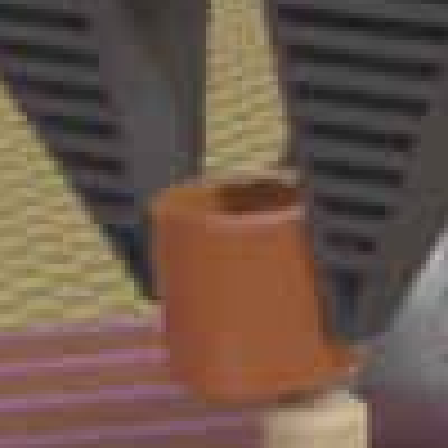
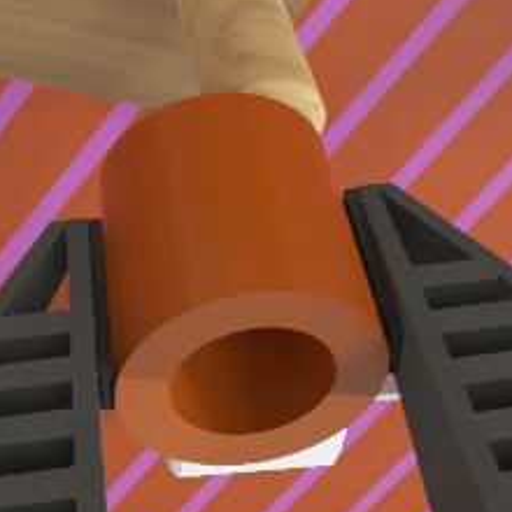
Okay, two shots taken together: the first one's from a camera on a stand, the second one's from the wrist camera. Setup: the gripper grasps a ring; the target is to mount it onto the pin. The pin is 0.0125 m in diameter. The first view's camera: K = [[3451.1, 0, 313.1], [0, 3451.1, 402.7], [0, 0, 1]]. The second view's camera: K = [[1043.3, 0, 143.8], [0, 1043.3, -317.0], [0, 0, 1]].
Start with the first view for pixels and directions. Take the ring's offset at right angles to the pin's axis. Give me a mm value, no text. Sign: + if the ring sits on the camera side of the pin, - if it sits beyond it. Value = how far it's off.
-4.2
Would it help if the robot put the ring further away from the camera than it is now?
No
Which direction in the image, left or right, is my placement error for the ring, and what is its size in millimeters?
Left, 5.7 mm
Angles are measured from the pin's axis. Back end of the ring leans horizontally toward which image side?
Left
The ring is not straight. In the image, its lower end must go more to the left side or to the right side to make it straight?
left
